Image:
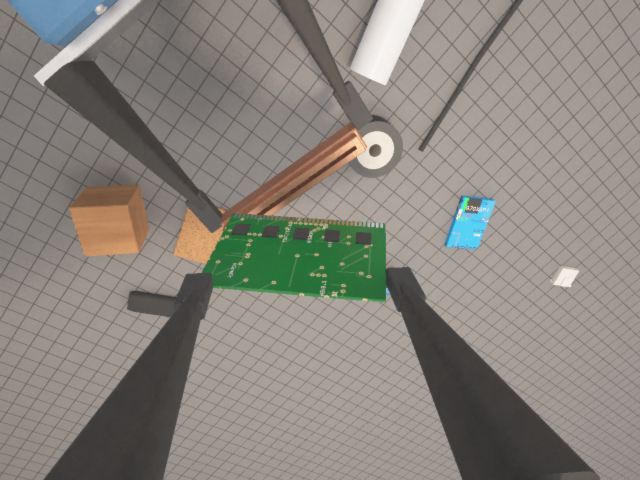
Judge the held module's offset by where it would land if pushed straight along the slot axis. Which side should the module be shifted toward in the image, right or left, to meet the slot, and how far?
Left, 6 mm
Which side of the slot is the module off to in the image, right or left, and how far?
Right, 6 mm
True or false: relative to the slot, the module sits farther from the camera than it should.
True
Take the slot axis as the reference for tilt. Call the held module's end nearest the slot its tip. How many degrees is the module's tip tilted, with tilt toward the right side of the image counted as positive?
13°
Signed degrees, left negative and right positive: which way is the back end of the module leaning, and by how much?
-13°
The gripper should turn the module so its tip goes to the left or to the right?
So the tip goes to the left.
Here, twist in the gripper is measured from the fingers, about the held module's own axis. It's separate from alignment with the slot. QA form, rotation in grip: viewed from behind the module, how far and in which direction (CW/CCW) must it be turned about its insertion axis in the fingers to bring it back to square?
2° CW
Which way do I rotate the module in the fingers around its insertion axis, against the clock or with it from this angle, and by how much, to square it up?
With the clock, 2°
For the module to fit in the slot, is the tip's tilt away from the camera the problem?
No
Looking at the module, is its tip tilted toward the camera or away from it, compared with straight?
toward
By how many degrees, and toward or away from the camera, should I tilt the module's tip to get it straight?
10 degrees, away from the camera.
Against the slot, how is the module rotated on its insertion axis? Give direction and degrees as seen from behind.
Clockwise 35°
